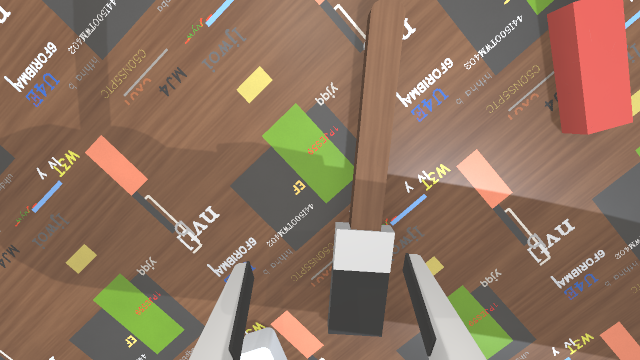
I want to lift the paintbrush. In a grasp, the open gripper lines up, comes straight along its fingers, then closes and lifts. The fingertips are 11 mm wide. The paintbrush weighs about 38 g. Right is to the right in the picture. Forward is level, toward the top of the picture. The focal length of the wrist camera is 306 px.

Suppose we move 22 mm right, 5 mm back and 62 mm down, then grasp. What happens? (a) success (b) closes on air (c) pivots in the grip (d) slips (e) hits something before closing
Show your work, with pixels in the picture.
Open fingertips: (311, 227) and (411, 221)
Their height above the table: 10 mm
Way in: clear.
The fingers overlap it by 5 mm from their tips.
Width at the pads: 34 mm
Once gripped, the pads press on it about 5° from head-on.
Weight: about 38 g
Center of mass: (366, 208)
The pads can hold that.
Answer: a
